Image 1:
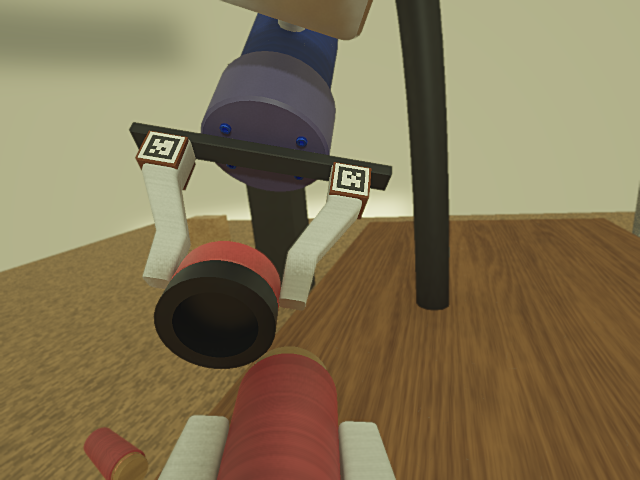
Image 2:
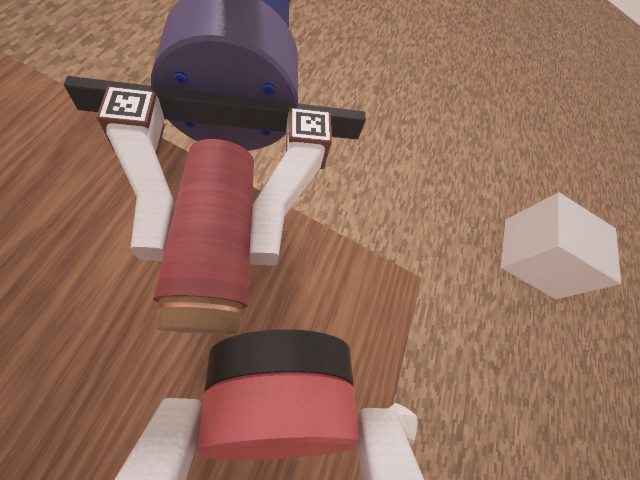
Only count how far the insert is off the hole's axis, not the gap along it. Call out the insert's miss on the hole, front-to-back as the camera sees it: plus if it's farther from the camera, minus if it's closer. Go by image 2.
+12 mm
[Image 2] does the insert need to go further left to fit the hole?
no
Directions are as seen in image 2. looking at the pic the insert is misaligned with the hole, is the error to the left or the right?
to the left
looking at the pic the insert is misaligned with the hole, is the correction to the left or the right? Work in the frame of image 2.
to the right
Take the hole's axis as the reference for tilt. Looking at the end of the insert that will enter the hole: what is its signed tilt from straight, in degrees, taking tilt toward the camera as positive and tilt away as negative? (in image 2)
-17°
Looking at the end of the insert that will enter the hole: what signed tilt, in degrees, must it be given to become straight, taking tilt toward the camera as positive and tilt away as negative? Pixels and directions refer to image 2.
17°
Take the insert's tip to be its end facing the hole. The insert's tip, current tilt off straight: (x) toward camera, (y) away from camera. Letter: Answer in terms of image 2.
y
